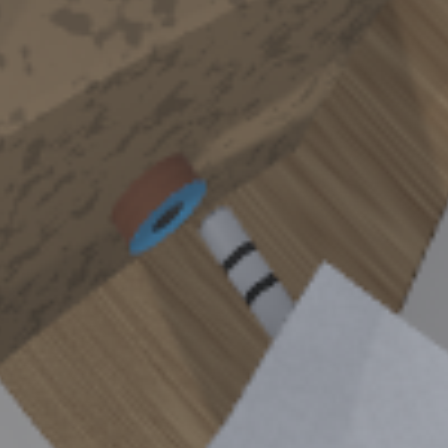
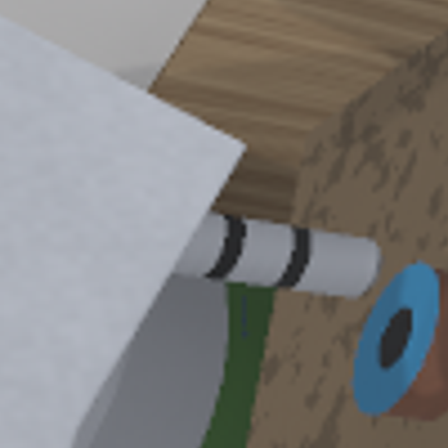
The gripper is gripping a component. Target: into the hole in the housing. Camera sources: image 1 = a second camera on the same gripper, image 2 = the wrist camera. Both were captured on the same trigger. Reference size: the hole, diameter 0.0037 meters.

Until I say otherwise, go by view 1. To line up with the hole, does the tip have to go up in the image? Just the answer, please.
no
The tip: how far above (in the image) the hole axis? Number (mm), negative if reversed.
3.2
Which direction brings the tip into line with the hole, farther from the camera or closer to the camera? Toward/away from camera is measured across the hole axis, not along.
closer
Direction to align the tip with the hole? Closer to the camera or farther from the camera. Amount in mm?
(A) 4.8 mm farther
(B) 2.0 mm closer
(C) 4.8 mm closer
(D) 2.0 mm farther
B
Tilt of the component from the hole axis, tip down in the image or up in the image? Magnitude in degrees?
up, 3°
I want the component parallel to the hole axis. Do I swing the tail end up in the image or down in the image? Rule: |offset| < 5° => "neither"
neither
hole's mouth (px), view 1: (167, 217)
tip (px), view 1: (211, 216)
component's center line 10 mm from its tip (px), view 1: (273, 307)
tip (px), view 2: (371, 269)
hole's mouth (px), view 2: (396, 337)
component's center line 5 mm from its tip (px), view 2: (281, 256)
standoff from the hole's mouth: 2.1 mm
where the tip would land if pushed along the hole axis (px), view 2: (407, 277)
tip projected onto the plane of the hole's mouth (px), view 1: (198, 197)
